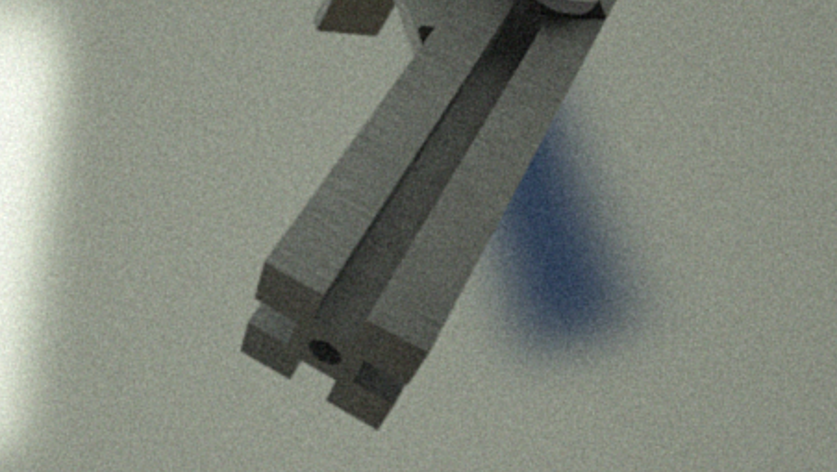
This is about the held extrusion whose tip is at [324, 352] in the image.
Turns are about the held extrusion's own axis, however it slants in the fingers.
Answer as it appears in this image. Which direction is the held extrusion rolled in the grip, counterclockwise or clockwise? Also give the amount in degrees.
Counterclockwise, 10.2 degrees
